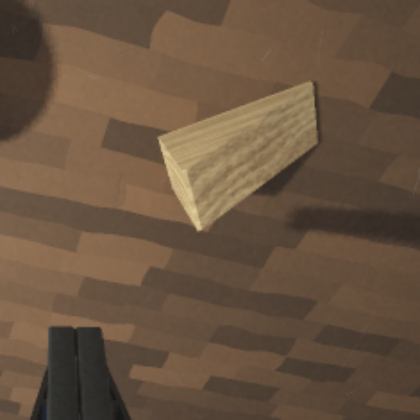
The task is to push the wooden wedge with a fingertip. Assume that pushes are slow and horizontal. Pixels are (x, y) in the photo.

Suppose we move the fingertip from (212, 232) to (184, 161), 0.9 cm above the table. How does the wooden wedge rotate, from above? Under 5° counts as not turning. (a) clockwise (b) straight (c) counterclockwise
a
